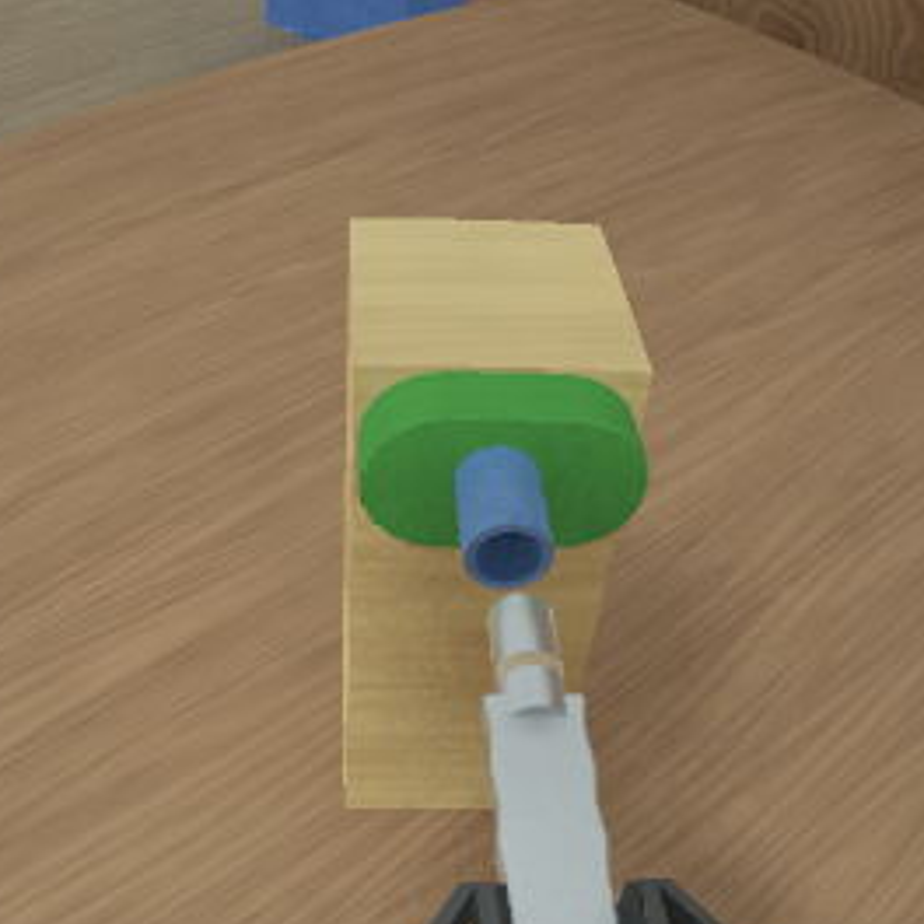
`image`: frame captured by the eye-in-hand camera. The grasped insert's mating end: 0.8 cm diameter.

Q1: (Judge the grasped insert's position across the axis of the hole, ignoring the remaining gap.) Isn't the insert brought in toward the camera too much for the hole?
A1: Yes
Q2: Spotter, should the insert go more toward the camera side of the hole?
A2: No
